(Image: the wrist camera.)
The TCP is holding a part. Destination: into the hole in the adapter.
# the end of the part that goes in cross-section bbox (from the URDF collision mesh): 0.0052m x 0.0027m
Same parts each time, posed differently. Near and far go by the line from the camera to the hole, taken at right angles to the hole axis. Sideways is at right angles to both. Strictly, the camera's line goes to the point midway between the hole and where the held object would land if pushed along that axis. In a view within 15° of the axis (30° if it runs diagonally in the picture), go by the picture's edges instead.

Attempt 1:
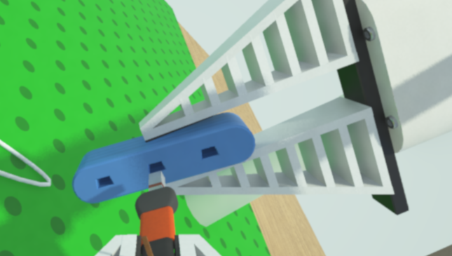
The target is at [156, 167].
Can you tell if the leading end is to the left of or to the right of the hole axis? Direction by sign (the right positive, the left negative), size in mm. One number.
-0.1
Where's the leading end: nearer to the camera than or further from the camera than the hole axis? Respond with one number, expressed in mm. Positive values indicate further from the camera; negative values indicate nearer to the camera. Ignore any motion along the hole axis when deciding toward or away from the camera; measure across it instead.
-0.3
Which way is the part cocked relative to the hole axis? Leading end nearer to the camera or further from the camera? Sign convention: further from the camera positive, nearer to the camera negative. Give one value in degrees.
0
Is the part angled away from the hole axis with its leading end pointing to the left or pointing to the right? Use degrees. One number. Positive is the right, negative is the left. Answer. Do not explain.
0
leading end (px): [156, 176]
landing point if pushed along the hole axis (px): [156, 166]
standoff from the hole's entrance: 7.8 mm

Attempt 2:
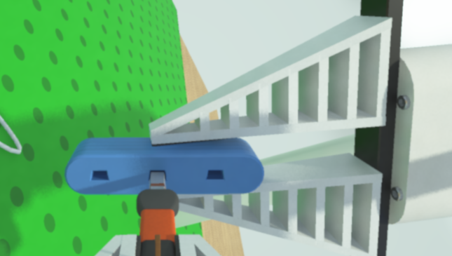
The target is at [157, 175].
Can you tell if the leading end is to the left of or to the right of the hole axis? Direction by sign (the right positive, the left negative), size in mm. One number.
0.0
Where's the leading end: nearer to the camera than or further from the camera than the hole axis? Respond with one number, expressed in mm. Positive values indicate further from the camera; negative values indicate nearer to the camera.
0.0
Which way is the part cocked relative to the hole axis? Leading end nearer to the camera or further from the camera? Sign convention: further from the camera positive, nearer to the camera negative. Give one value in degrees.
0
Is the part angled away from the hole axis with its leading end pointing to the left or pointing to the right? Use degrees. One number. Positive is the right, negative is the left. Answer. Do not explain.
0
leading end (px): [157, 175]
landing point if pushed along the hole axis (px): [157, 175]
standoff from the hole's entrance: 0.2 mm

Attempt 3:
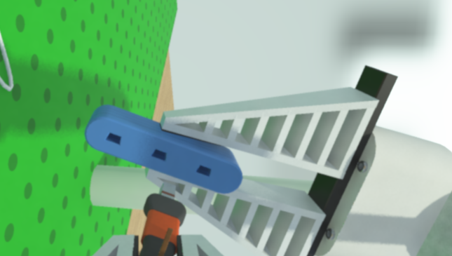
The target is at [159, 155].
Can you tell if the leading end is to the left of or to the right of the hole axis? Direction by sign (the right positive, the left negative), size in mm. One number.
2.7
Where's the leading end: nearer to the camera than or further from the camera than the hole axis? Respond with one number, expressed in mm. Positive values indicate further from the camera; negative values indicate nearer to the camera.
0.5
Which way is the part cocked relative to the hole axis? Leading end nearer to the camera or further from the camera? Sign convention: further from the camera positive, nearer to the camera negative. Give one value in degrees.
8
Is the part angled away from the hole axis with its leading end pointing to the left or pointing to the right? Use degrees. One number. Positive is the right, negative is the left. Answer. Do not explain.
5
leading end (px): [168, 187]
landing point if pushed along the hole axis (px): [166, 155]
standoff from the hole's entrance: 26.4 mm

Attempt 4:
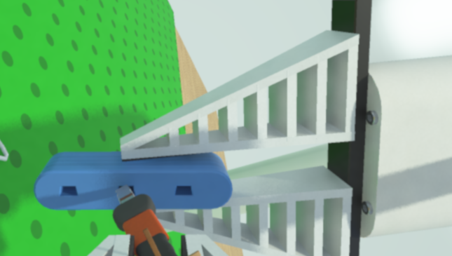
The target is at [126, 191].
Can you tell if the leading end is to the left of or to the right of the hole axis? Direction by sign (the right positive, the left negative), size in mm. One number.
-1.1
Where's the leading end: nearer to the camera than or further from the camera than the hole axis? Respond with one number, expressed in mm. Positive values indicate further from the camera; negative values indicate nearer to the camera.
-0.4
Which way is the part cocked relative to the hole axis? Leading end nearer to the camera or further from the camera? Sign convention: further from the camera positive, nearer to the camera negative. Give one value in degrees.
10
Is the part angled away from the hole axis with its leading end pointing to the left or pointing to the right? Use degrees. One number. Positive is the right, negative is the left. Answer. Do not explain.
-13
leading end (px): [122, 190]
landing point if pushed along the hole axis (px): [122, 189]
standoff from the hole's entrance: 0.8 mm

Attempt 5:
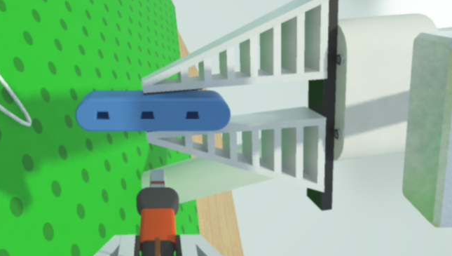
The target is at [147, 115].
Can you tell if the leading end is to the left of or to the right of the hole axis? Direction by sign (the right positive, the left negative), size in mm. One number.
4.6
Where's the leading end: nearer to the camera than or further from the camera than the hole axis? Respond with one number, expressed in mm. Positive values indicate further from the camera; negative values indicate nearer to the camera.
7.7
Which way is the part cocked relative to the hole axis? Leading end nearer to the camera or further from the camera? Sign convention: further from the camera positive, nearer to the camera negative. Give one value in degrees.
-1
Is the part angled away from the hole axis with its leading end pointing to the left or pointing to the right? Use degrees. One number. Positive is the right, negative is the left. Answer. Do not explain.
0
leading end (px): [157, 173]
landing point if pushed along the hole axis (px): [157, 133]
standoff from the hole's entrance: 41.4 mm

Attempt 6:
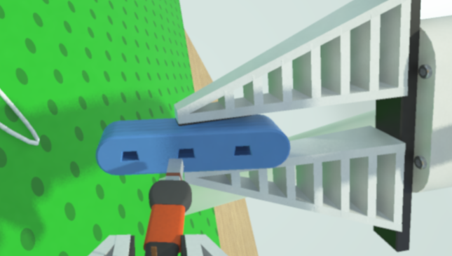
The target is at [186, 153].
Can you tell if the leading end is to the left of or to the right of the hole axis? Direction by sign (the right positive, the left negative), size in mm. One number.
-3.8
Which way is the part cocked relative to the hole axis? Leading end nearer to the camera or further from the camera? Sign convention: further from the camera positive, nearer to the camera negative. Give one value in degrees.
-5
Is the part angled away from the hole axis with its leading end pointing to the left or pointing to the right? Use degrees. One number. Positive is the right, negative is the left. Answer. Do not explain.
8
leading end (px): [175, 162]
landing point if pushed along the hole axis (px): [175, 155]
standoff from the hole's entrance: 5.8 mm

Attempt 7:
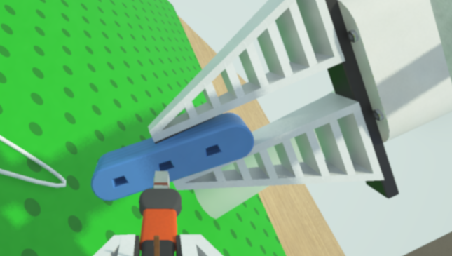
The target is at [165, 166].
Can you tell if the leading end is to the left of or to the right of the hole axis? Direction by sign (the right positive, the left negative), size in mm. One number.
-1.6
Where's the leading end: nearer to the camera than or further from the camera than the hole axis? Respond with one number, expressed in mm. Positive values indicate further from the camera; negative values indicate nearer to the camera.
-6.6
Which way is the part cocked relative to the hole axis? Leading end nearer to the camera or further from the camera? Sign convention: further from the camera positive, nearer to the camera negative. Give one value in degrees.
0
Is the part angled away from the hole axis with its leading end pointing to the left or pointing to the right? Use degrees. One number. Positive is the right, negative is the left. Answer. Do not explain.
2
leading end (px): [161, 174]
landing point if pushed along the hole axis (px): [160, 150]
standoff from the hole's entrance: 22.5 mm

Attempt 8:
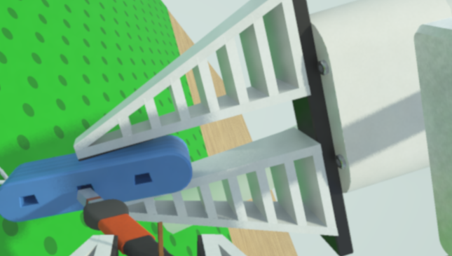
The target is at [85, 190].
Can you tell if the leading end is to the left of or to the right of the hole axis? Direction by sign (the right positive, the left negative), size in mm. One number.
0.0
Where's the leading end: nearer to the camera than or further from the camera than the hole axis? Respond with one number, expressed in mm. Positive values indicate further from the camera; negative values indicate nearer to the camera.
0.0
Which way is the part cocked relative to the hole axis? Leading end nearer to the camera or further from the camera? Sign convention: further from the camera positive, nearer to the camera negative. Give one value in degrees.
17
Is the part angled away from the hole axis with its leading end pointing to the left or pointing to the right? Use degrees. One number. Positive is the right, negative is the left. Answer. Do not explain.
-24
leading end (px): [84, 193]
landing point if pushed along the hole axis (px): [85, 190]
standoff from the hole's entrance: 2.0 mm
